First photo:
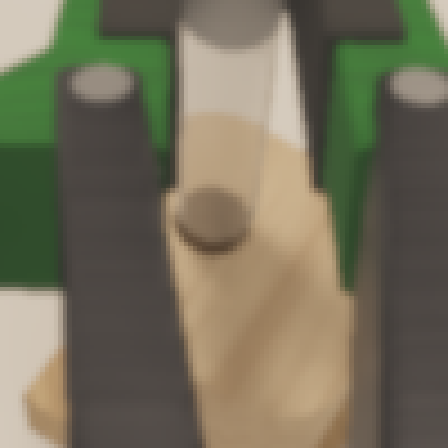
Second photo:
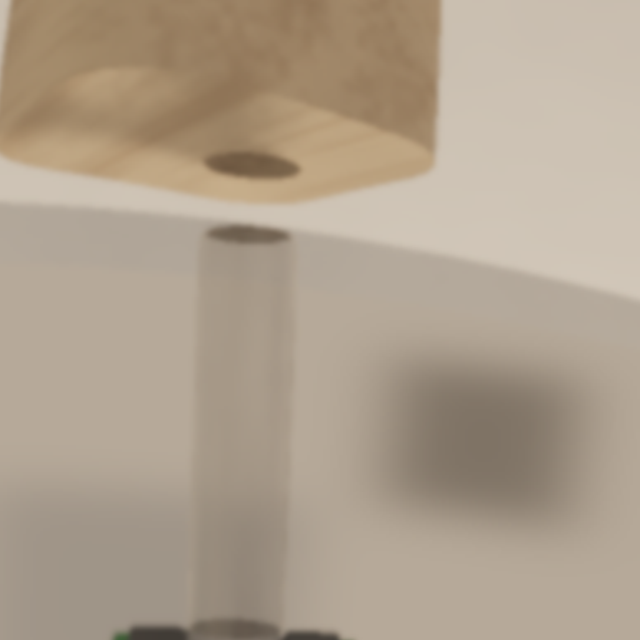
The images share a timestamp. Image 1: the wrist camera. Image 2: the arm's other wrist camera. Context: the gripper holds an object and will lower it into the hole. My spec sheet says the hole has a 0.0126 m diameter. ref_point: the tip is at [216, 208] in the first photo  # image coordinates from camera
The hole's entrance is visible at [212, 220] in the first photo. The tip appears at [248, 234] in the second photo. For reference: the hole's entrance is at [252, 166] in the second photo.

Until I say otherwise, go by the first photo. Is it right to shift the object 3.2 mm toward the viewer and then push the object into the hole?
No. That move goes the wrong way. Tilt the object's rear end 2 degrees to the right, pivoting on its tip. Shift the object 3.2 mm away from the viewer. Then slide it straight in.
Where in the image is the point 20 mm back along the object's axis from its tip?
[221, 139]
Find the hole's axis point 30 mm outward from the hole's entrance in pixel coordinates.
[230, 117]
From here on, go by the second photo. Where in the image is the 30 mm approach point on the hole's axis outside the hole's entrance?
[233, 394]
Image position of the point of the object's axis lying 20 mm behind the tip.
[243, 393]
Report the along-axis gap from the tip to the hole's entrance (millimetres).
9.9
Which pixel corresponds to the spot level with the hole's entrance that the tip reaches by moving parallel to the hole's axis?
[254, 159]
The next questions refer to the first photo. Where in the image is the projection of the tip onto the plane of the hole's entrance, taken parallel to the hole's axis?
[211, 238]
